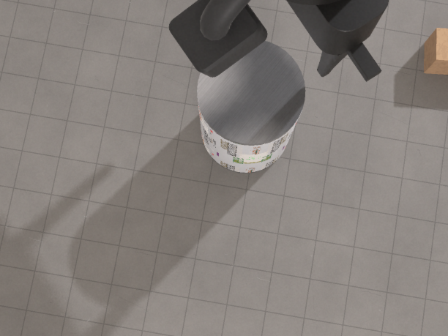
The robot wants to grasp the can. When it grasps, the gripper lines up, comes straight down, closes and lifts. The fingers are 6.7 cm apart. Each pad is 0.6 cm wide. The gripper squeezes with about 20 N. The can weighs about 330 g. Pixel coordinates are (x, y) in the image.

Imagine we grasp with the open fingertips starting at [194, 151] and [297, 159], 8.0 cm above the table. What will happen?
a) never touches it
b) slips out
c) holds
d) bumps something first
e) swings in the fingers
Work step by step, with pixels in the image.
Way in: clear.
The fingers overlap it by 4.2 cm from their tips.
They meet a corner or a slope.
That's too steep for friction to hold.
Answer: b
